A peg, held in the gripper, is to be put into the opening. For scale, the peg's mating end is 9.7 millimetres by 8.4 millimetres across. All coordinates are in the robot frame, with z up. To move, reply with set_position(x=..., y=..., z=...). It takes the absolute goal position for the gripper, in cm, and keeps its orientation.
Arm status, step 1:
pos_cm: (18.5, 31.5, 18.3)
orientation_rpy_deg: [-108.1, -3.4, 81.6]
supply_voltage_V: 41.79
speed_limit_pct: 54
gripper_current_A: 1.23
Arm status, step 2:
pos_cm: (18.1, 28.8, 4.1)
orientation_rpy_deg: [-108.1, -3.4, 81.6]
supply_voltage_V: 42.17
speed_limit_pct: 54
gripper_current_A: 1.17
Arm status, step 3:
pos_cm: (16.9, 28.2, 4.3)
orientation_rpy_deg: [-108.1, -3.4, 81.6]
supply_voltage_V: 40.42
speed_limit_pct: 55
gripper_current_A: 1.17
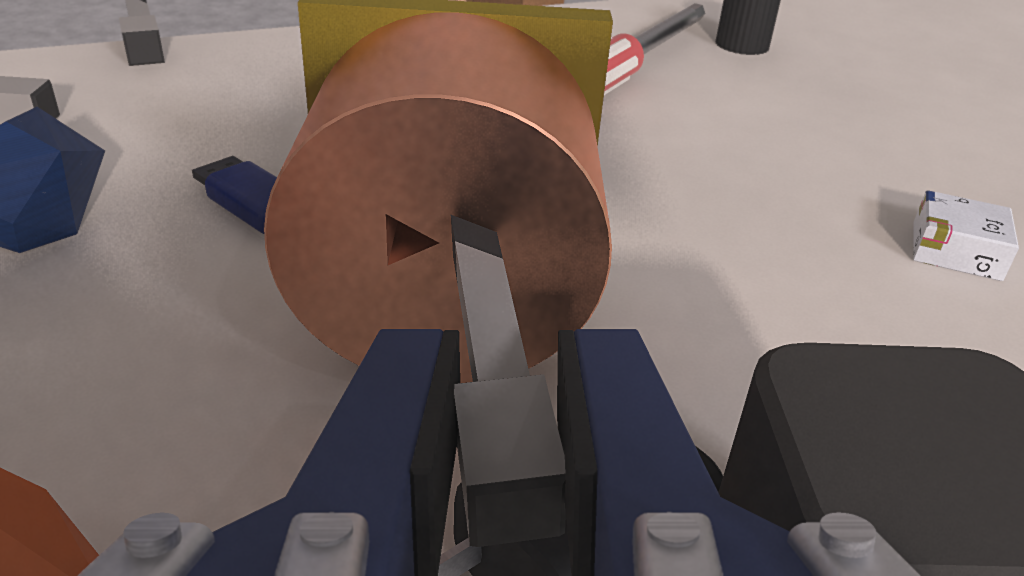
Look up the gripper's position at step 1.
(18.5, 31.5, 18.3)
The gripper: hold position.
set_position(x=16.9, y=28.2, z=4.3)
